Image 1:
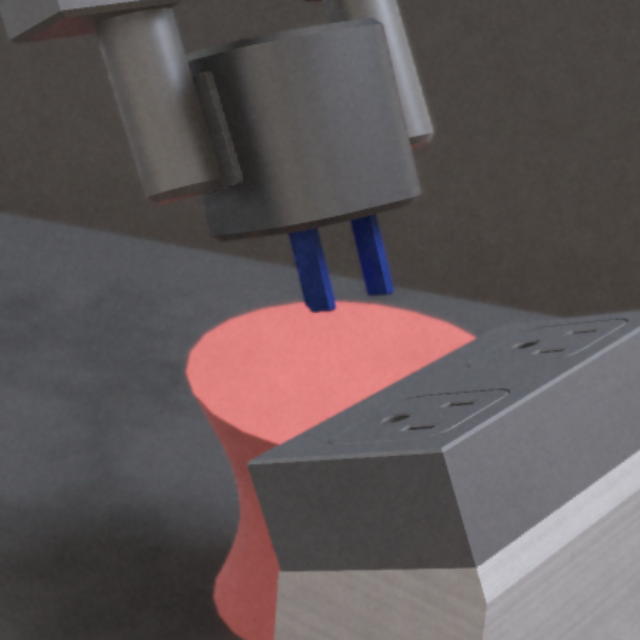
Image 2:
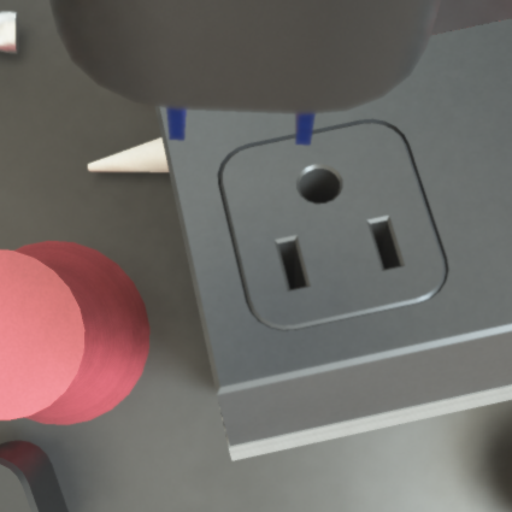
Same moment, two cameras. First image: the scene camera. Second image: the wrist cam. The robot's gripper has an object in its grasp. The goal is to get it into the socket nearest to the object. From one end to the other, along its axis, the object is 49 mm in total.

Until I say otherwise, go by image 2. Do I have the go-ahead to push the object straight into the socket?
Not yet. Swing the object's rear end 4.7 degrees to the left, pivoting on its tip. Roll it 13.1 degrees anticlockwise, as seen from its rear end. Shift the object 10.3 mm to the right and 0.5 mm toward the viewer. Then slide it straight in.
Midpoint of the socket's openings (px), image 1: (419, 416)
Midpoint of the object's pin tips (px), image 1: (336, 304)
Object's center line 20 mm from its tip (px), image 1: (311, 197)
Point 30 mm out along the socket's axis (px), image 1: (375, 265)
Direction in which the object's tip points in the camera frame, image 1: [0.19, 0.97, 0.17]
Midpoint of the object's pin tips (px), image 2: (241, 79)
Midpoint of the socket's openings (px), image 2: (329, 220)
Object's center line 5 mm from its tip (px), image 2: (242, 41)
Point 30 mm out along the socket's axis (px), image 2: (342, 49)
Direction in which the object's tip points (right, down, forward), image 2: [-0.04, 0.33, 0.94]
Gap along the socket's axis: 25.7 mm
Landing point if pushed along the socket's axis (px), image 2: (253, 218)
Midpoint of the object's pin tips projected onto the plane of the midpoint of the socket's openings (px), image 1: (375, 435)
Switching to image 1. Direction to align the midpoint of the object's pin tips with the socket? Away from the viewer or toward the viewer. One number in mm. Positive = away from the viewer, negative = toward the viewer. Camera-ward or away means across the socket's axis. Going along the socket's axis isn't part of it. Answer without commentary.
5.3
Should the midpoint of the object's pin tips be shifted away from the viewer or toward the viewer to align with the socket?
Away
